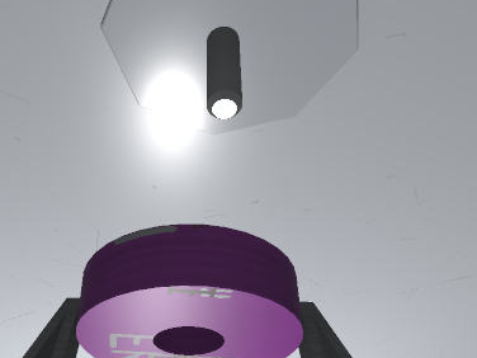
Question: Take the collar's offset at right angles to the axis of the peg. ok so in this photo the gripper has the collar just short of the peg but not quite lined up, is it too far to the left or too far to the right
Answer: too far to the left
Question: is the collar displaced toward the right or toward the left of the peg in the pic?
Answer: toward the left
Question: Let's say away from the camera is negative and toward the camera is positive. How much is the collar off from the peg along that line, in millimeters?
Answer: +14.7 mm
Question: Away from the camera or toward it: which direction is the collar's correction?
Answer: Away from the camera.
